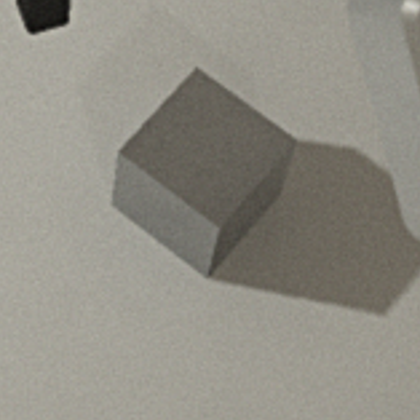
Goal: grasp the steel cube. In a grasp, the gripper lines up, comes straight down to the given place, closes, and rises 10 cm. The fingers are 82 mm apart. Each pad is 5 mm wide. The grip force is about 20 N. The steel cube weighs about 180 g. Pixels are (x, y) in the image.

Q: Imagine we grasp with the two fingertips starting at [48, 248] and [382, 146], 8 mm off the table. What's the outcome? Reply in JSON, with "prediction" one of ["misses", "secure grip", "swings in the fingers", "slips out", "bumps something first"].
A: {"prediction": "secure grip"}
